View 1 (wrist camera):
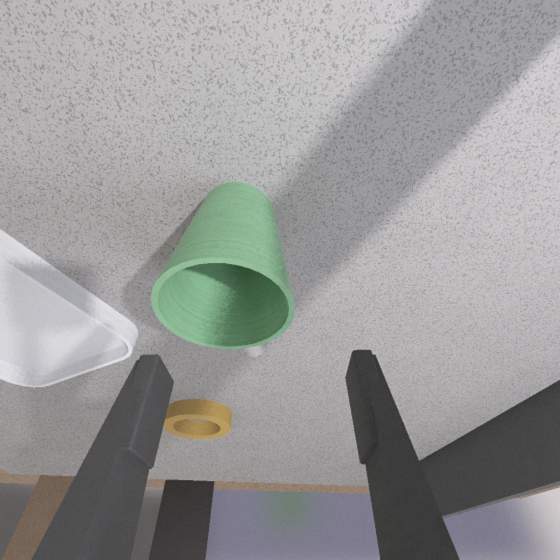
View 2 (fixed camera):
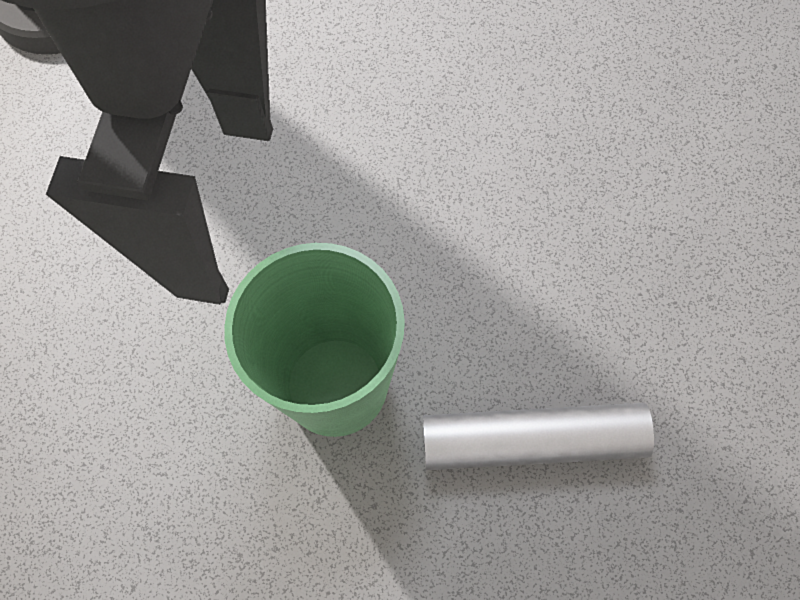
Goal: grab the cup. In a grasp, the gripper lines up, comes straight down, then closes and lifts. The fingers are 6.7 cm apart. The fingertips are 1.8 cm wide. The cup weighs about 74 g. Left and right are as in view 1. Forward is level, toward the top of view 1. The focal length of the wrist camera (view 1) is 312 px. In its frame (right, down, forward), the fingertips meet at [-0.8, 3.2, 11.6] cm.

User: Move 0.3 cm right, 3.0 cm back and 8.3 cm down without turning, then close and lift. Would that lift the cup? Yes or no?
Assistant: Yes

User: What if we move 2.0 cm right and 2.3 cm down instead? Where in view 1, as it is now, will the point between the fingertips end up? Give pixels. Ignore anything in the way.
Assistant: [306, 317]

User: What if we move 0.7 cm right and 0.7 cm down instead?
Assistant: [277, 350]

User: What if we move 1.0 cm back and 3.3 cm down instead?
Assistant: [261, 314]
